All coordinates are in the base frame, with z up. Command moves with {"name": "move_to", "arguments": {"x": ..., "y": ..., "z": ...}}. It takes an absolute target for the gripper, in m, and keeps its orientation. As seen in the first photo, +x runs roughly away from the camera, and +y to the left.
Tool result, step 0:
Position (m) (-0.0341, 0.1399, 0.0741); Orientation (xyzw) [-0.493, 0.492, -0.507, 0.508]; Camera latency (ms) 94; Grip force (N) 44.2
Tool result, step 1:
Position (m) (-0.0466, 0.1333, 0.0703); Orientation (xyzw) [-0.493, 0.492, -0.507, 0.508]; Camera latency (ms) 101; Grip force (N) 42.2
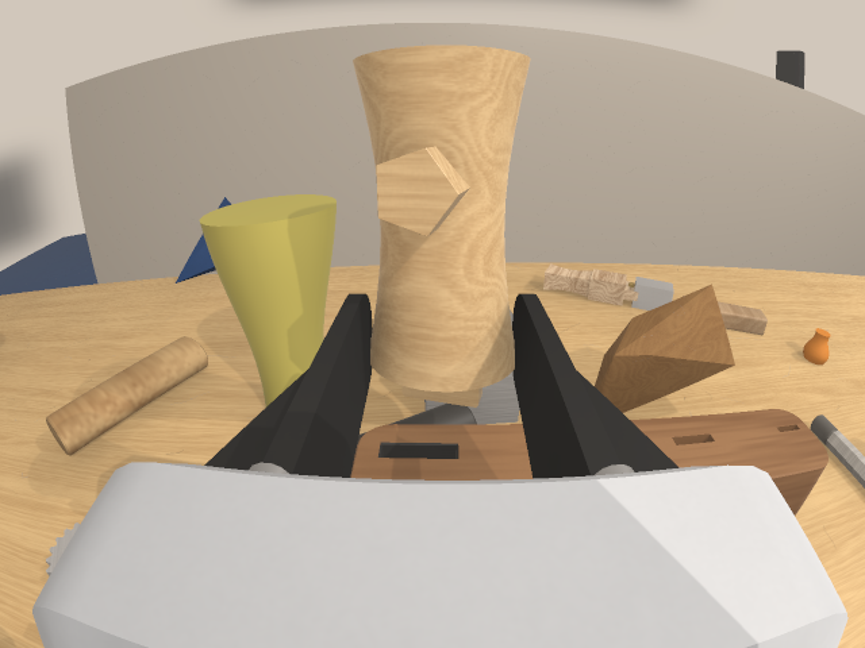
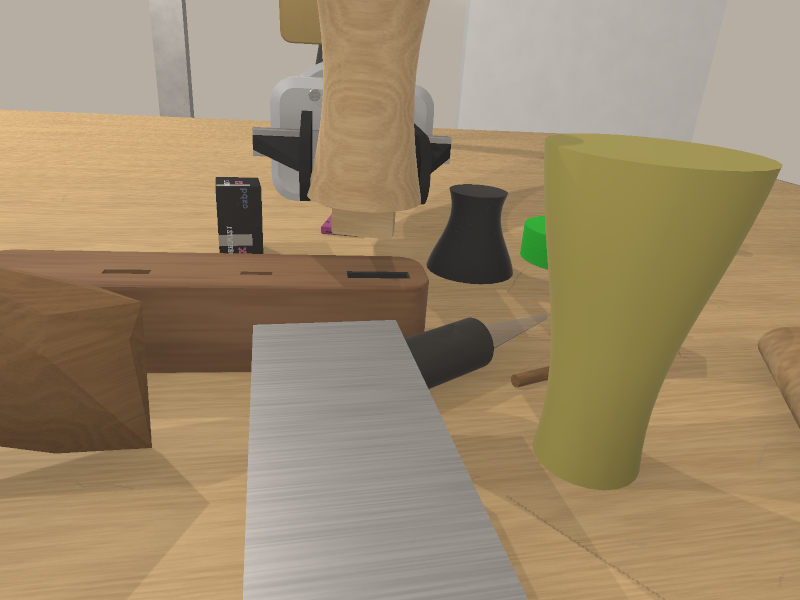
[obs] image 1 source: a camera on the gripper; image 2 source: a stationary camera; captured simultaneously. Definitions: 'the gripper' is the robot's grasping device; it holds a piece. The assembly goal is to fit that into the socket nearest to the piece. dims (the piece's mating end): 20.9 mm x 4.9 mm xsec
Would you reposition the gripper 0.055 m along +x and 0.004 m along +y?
{"name": "move_to", "arguments": {"x": 0.0084, "y": 0.1373, "z": 0.0703}}
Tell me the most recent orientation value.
[-0.493, 0.492, -0.507, 0.508]
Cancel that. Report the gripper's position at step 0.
(-0.0341, 0.1399, 0.0741)
